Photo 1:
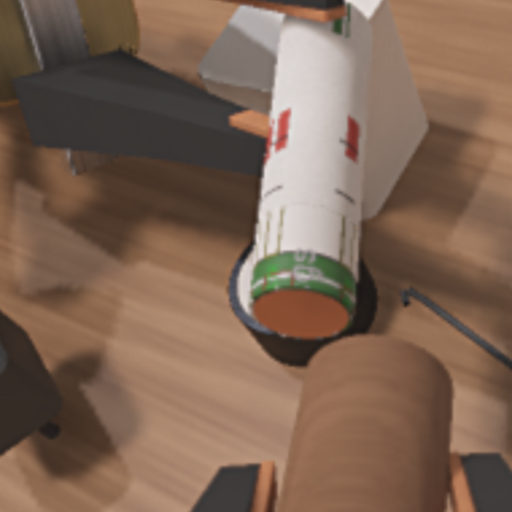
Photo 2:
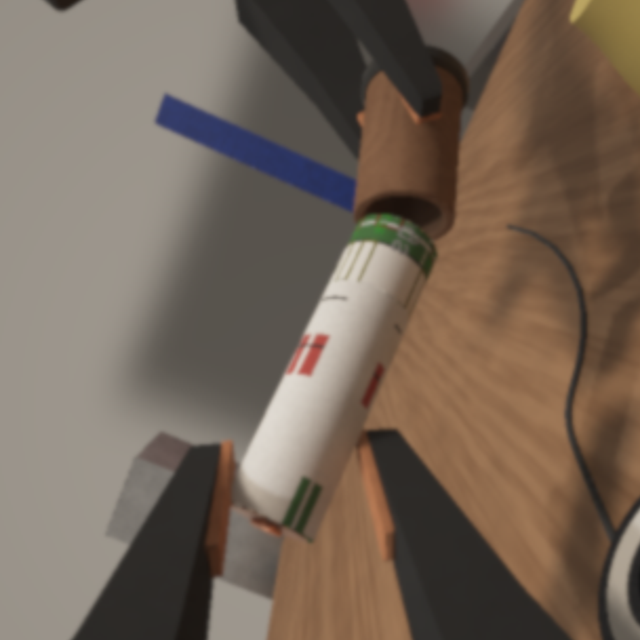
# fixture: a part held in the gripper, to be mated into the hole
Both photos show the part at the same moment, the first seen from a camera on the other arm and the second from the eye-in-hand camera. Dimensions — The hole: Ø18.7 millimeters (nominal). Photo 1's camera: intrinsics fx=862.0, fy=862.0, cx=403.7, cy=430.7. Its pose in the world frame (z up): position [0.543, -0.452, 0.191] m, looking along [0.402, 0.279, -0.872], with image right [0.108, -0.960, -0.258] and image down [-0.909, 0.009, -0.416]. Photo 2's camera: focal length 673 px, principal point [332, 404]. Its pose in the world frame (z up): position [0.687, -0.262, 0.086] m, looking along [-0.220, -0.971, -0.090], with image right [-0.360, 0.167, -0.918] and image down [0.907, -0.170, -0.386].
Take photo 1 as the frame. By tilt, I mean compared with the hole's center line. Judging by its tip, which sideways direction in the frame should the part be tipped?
Left

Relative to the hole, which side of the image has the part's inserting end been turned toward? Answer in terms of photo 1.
Right

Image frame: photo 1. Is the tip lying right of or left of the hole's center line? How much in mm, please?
15.0 mm left

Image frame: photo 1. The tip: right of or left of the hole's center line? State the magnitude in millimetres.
15.0 mm left

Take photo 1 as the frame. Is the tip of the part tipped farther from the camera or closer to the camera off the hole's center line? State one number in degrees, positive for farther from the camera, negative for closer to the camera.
+17

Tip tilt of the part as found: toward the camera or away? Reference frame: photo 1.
As found, the tip is tilted 17° away from the camera.

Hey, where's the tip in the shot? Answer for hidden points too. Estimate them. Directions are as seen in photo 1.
[301, 315]

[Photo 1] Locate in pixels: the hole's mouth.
[379, 386]

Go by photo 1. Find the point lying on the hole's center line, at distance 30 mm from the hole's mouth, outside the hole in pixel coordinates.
[395, 266]

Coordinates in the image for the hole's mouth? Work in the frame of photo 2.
[403, 220]

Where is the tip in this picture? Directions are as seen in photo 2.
[397, 241]

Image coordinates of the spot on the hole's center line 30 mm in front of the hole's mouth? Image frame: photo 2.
[393, 336]

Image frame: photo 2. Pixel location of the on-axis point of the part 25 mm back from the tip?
[351, 341]

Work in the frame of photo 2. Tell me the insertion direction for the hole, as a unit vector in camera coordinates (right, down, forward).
[0.10, -0.95, 0.28]

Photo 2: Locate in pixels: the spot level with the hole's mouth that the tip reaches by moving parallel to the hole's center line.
[402, 182]

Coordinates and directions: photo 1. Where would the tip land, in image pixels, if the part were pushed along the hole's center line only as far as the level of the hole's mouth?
[287, 376]

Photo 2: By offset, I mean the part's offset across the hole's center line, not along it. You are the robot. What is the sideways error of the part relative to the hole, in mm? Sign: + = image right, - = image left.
-1.0 mm

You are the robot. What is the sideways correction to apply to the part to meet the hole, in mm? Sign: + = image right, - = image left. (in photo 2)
+1.0 mm
